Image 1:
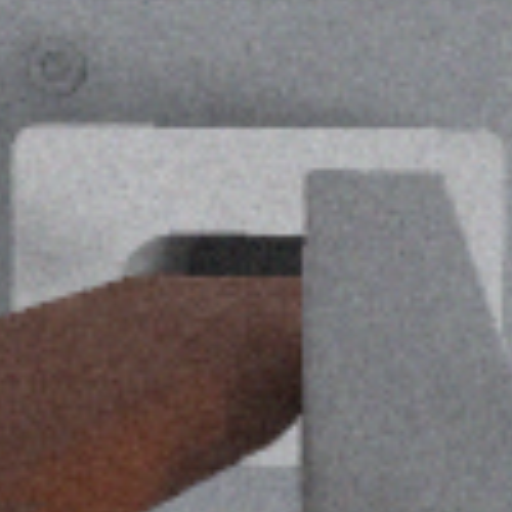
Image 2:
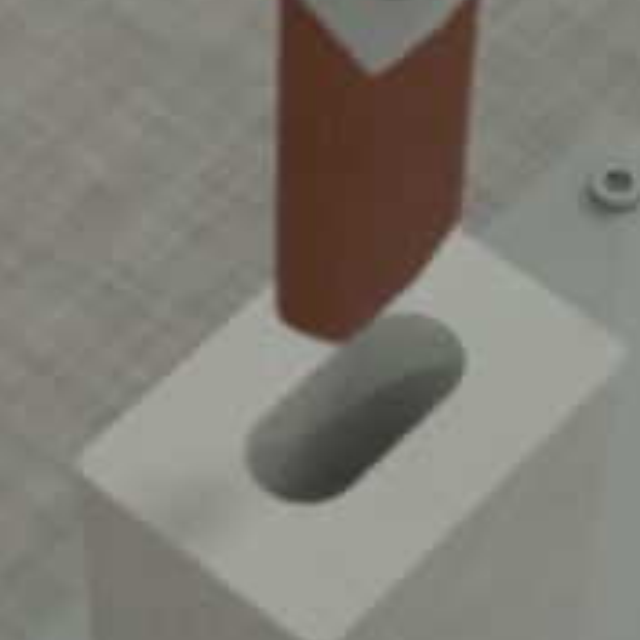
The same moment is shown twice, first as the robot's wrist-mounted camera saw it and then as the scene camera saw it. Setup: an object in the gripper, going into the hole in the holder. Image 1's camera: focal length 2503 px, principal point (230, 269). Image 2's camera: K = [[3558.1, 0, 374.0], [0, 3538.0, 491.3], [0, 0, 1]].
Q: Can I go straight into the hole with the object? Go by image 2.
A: Yes. It's lined up and straight, so slide it straight in.
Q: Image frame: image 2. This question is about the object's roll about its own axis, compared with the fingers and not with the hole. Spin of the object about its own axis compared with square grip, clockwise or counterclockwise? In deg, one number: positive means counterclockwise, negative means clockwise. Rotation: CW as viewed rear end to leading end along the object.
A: 0
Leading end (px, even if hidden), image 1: (235, 315)
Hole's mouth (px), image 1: (254, 296)
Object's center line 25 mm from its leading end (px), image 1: (180, 347)
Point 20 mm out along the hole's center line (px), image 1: (218, 316)
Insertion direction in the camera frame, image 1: [0.10, -0.04, 0.99]
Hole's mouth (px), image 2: (355, 406)
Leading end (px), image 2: (366, 296)
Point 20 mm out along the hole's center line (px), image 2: (364, 204)
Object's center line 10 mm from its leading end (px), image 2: (372, 189)
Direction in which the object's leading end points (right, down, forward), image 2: [-0.03, 0.56, 0.83]
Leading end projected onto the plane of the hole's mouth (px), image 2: (361, 410)
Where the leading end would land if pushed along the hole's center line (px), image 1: (255, 303)
